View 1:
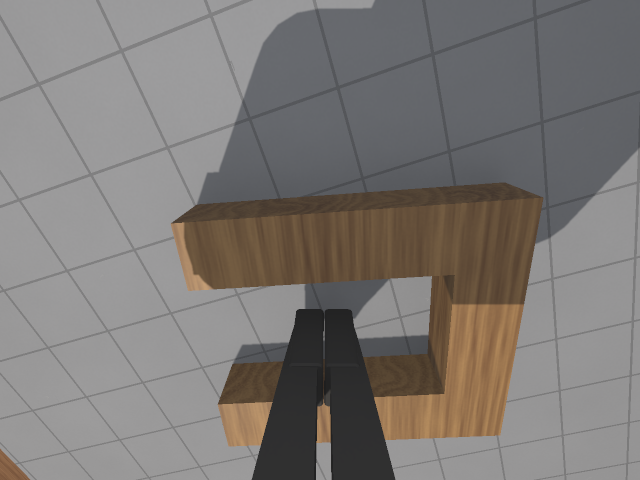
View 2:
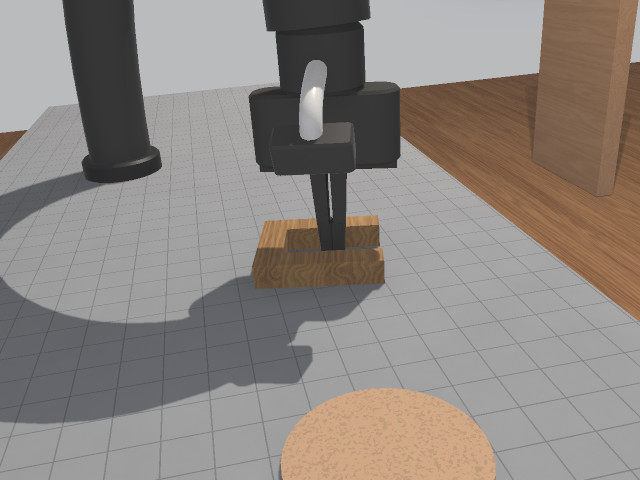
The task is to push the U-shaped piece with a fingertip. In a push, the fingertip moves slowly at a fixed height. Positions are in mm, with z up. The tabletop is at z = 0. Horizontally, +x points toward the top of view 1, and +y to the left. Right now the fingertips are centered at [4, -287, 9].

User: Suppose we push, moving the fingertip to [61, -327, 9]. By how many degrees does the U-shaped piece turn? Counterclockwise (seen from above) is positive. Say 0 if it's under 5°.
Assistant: -19

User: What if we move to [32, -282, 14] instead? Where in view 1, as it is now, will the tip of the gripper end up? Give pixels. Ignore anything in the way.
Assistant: [307, 258]
